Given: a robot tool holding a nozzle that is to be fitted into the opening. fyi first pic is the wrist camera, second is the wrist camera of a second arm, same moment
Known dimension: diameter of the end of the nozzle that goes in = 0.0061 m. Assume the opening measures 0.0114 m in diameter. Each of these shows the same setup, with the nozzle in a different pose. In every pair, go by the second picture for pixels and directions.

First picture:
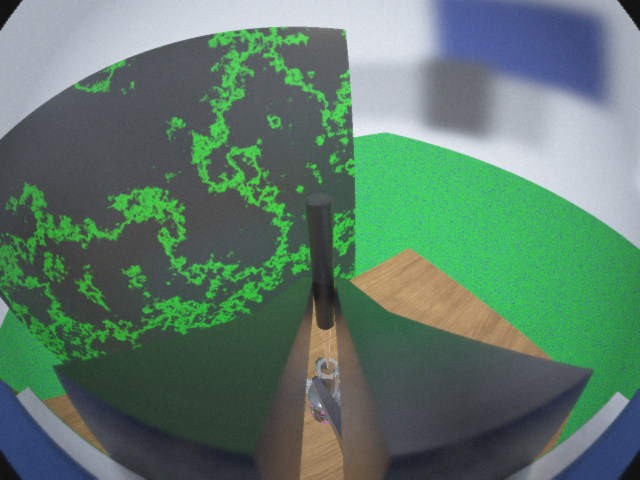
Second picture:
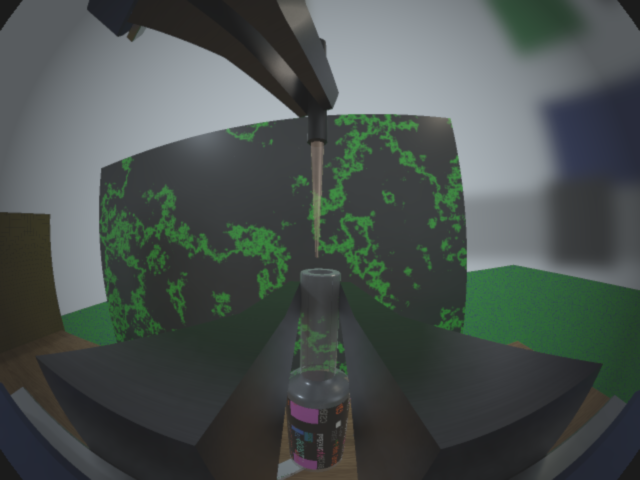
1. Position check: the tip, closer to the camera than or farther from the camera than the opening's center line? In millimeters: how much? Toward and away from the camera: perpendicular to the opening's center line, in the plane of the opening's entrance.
closer, 2.3 mm
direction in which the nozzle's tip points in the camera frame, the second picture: [0.00, 1.00, 0.00]

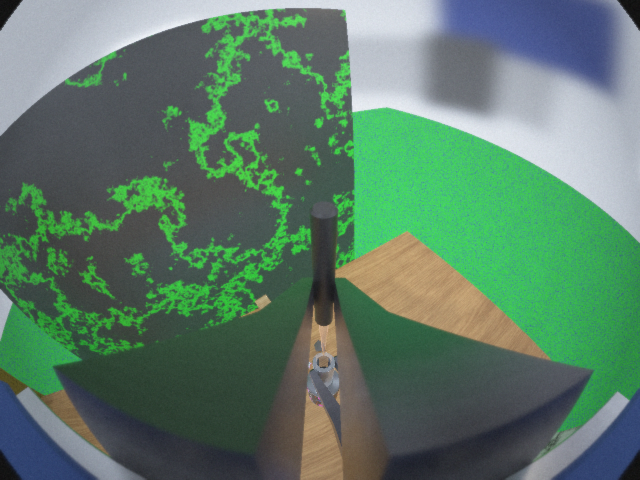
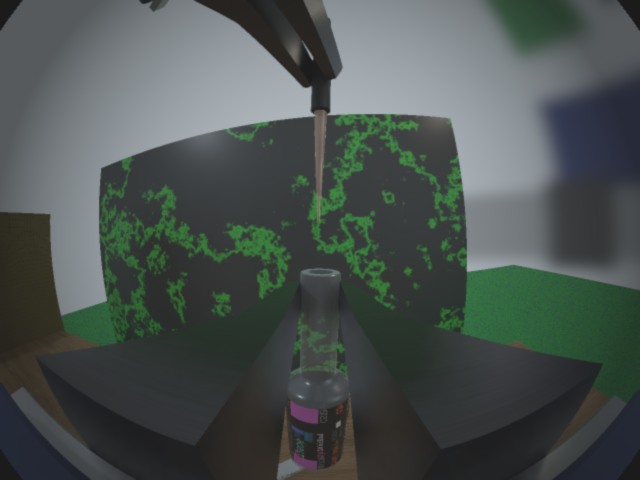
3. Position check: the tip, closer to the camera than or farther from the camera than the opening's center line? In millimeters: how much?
closer, 2.1 mm
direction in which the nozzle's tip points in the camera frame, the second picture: [-0.02, 1.00, 0.05]
